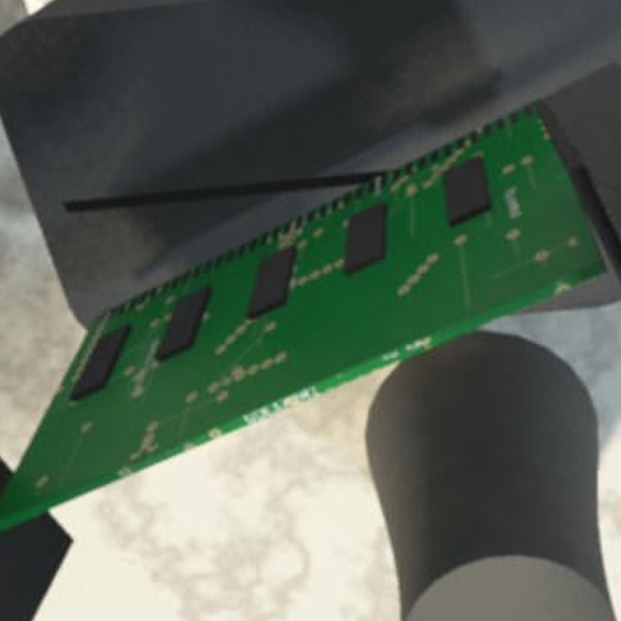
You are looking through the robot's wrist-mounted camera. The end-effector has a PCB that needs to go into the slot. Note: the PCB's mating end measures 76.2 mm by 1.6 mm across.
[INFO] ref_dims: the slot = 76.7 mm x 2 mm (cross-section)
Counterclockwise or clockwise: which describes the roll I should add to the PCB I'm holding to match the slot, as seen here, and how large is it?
Clockwise, 23°.
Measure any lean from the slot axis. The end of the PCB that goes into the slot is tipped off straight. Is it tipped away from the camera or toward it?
toward
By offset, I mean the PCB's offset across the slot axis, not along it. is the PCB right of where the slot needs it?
yes
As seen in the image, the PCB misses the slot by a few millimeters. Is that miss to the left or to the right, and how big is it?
To the right, 1.0 mm
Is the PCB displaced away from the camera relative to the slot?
Yes
